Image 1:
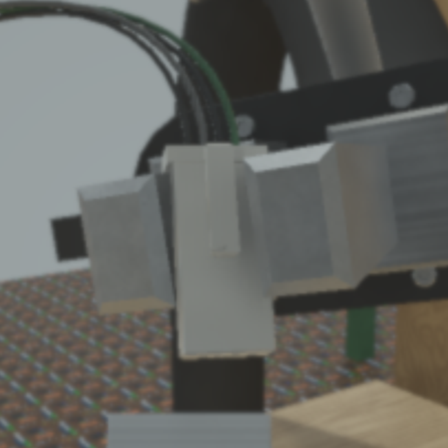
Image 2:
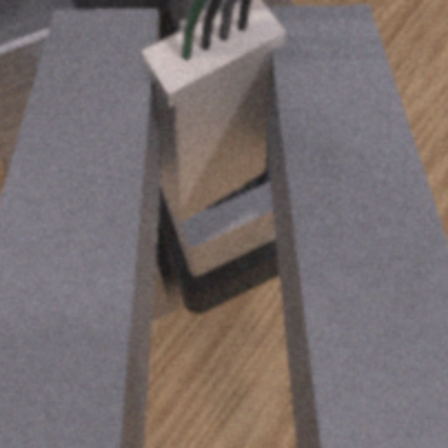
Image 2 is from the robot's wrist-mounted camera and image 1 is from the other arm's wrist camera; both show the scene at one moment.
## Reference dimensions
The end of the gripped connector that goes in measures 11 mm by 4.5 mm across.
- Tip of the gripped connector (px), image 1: (227, 355)
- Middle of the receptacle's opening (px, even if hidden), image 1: (189, 420)
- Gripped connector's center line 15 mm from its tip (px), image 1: (219, 233)
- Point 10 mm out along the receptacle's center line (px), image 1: (189, 334)
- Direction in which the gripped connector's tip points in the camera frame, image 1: [0.06, 0.98, -0.19]
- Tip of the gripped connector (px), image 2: (213, 179)
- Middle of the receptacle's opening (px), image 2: (240, 170)
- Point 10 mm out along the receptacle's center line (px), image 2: (242, 135)
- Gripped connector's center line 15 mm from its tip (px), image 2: (214, 103)
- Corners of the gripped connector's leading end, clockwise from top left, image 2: (160, 187), (244, 138), (266, 171), (179, 224)
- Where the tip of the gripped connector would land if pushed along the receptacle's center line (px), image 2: (214, 205)
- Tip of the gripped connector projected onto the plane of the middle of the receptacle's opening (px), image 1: (228, 422)
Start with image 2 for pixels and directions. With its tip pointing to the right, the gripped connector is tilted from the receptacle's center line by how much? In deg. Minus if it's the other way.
-1
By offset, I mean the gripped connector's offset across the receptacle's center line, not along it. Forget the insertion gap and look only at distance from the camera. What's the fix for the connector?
Move it away from the camera.
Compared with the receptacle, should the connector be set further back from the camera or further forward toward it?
Further back
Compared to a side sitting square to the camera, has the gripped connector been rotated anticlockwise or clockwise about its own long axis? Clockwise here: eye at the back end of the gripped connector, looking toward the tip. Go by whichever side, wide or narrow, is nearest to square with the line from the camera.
Anticlockwise
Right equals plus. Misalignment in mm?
-3.1 mm
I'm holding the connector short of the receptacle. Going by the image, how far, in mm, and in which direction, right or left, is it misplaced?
3.1 mm, left
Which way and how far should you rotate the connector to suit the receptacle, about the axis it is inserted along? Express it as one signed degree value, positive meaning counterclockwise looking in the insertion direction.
-8°
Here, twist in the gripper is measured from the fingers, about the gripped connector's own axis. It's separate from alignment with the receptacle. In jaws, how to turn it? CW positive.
+30°
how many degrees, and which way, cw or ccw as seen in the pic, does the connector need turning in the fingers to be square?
30° cw
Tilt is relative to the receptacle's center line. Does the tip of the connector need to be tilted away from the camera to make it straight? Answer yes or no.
yes
